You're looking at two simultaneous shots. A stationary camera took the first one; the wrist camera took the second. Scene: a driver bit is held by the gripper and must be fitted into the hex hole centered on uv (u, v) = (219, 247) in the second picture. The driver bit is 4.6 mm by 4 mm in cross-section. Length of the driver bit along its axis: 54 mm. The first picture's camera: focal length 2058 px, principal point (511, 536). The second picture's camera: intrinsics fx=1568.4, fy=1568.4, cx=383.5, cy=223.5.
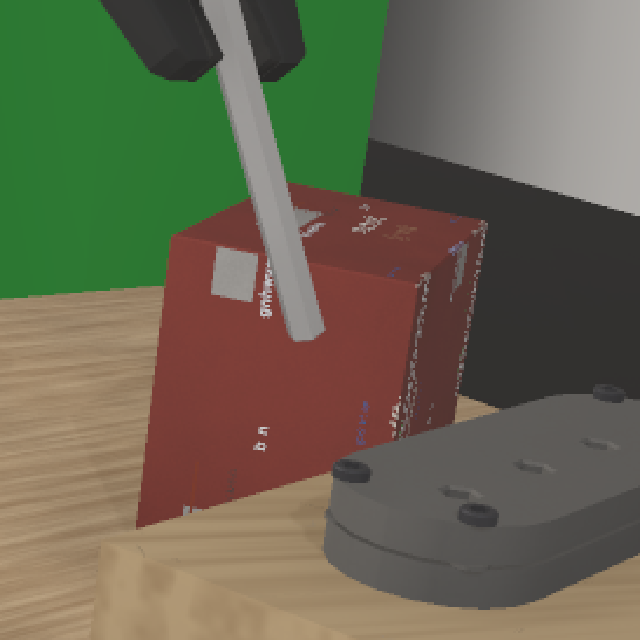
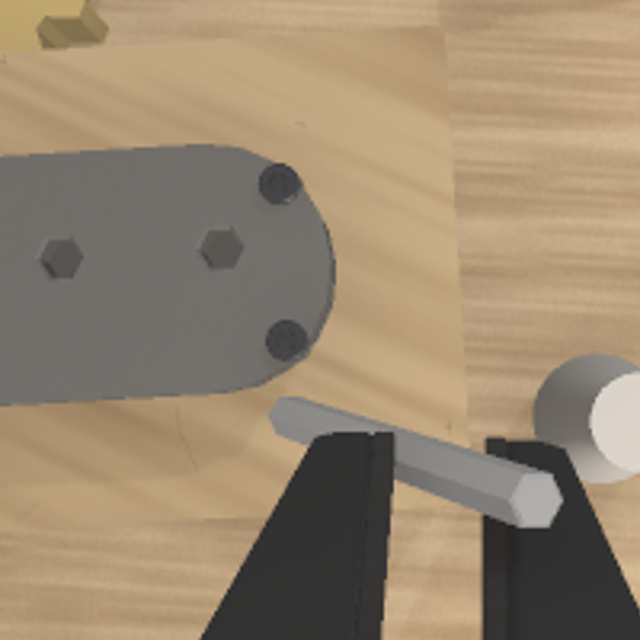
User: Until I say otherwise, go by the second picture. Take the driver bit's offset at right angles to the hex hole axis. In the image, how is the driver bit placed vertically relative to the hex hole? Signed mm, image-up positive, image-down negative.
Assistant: -19.4 mm
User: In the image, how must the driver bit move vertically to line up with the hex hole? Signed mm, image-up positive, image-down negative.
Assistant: +19.4 mm
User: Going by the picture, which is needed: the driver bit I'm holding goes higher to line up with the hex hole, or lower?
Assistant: higher
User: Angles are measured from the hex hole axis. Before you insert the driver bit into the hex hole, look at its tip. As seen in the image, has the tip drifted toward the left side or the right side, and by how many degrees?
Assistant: The left side, 26 degrees
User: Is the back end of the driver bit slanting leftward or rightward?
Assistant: It slants rightward.
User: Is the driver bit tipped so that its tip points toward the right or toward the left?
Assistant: Its tip points toward the left.
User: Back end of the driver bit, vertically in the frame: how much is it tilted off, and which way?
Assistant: 6°, down
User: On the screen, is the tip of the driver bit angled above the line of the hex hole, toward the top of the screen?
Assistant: Yes
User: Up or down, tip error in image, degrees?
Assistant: Up 6°
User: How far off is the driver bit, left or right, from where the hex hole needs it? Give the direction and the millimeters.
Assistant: 9.7 mm right
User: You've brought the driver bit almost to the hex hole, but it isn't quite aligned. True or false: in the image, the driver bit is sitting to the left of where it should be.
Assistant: False
